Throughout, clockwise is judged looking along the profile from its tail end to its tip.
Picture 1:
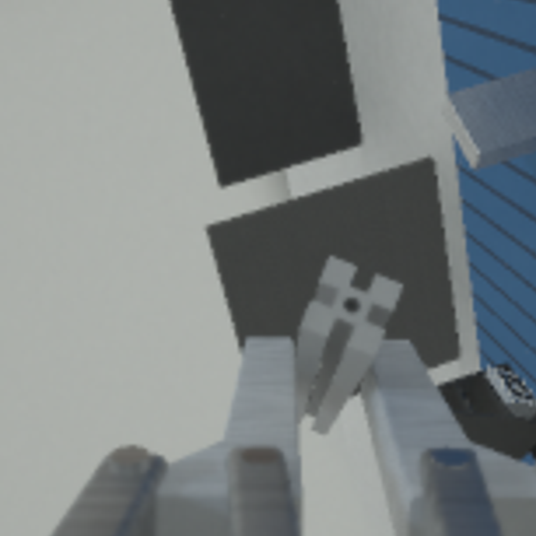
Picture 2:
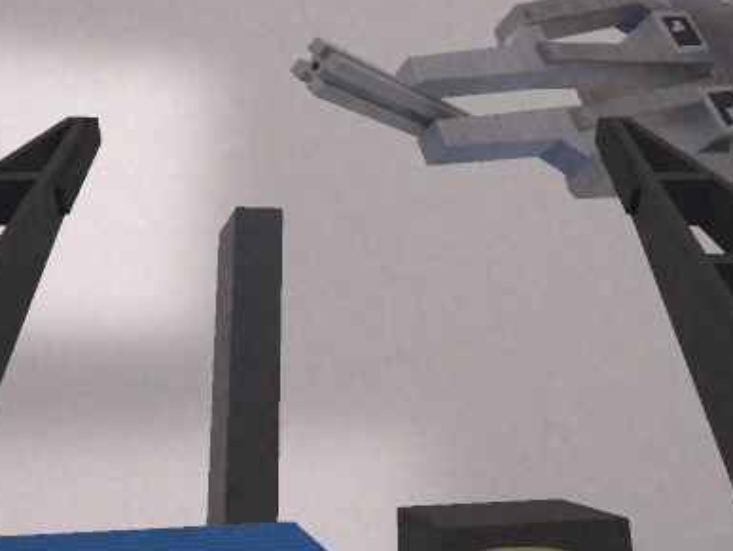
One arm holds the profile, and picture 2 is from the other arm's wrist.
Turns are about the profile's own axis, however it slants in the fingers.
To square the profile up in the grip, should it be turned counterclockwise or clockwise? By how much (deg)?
22.3° counterclockwise
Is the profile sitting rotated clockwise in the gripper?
Yes
